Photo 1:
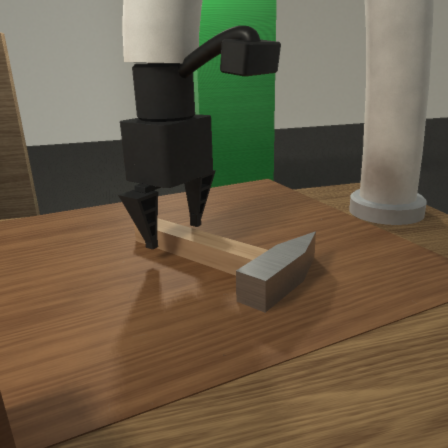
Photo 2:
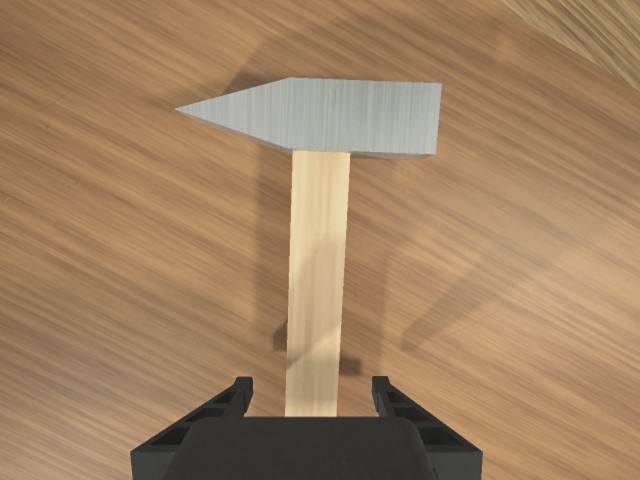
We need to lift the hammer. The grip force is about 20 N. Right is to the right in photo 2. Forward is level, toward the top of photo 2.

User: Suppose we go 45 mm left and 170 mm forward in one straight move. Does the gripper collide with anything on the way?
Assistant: Yes.
